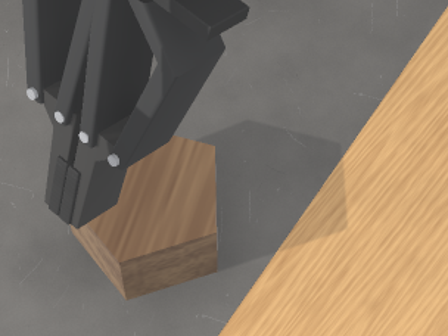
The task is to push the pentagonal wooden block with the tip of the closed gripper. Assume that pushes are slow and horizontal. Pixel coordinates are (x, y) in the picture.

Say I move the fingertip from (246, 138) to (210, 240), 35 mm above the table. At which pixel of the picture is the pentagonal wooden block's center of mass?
(149, 210)

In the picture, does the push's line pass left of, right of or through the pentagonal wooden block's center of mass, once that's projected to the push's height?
Right of it

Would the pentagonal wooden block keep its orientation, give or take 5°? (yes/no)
no
